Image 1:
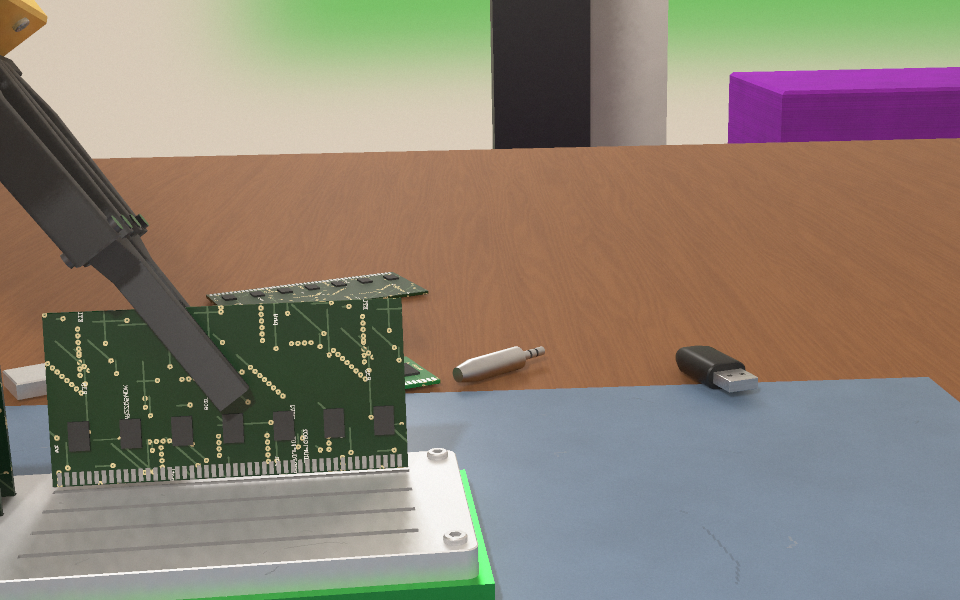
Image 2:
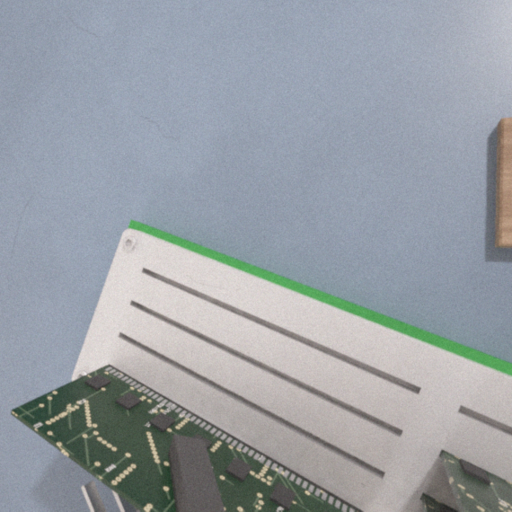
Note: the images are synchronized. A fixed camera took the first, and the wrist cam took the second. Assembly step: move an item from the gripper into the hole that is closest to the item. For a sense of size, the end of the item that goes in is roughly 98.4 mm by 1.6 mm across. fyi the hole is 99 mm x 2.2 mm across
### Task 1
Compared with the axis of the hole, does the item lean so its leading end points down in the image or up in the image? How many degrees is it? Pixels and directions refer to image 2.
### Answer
Up, 9 deg
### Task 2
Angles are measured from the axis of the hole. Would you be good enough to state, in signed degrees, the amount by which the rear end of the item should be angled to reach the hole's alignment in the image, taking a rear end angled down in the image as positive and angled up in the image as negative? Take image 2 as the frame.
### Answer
-9°
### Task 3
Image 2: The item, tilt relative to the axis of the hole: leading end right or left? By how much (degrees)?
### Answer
Right, 4 deg
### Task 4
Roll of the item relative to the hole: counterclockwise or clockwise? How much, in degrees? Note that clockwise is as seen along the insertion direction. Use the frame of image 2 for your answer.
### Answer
0 deg
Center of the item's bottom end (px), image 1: [233, 476]
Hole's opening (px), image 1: [233, 481]
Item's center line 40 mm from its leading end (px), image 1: [225, 335]
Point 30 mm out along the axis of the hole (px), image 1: [226, 379]
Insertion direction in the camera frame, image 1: [0.02, 0.97, 0.25]
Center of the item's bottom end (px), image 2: [217, 431]
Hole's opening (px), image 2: [218, 430]
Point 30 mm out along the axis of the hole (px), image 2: [183, 458]
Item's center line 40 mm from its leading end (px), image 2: [158, 492]
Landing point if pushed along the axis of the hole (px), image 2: [218, 430]
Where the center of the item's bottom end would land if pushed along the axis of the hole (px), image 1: [233, 481]
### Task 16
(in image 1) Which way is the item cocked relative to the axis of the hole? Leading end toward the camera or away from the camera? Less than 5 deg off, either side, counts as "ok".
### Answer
Toward
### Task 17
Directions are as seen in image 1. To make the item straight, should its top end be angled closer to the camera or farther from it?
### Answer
It should be angled closer to the camera.
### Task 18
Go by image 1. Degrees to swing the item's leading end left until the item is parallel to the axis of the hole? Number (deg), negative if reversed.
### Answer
-1
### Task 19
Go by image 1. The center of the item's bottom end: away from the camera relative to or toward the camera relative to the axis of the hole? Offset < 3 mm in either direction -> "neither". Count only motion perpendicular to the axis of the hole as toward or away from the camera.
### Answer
neither
